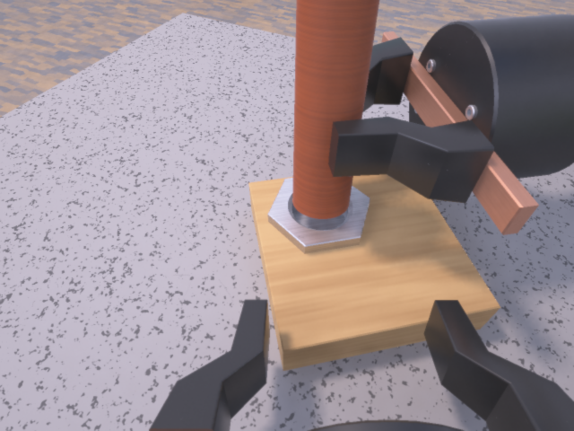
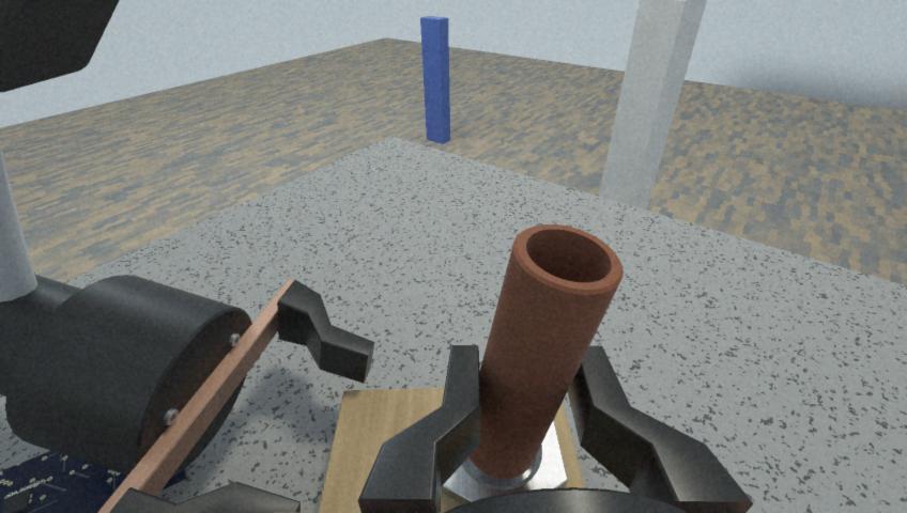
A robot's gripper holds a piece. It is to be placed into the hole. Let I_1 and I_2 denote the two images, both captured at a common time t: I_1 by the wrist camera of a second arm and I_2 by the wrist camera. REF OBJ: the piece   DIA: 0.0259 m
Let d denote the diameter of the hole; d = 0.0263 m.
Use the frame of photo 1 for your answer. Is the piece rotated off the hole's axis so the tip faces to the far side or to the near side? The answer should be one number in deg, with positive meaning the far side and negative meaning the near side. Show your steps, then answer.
Tip at (320, 200)
50 mm back along its center line: (329, 92)
If it were straight, that would be at (331, 102)
The difference has a component of 10.4 px to the far side
At about 1.49 px/mm, that's 10.4 / 1.49 = 7.0 mm
Its upper end leans asin(7.0 / 50) = 8° that way, so its tip points to the near side
Answer: -8
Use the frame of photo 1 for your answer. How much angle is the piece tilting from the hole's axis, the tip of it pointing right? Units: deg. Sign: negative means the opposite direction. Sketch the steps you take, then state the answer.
Tip at (320, 200)
50 mm back along its center line: (329, 92)
If it were straight, that would be at (331, 102)
The difference has a component of 2.4 px left
At about 2.78 px/mm, that's 2.4 / 2.78 = 0.9 mm
Its upper end leans asin(0.9 / 50) = 1° that way, so its tip points right
Answer: 1
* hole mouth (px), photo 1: (320, 205)
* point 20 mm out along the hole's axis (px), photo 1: (323, 173)
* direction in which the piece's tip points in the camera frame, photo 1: [-0.01, 0.75, 0.67]
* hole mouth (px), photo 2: (499, 446)
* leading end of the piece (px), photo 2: (499, 441)
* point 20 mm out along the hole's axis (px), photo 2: (502, 413)
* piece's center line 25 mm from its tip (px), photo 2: (514, 400)
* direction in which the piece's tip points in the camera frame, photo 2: [-0.12, 0.78, 0.61]
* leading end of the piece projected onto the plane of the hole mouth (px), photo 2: (499, 446)
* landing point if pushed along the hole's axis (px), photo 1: (320, 205)
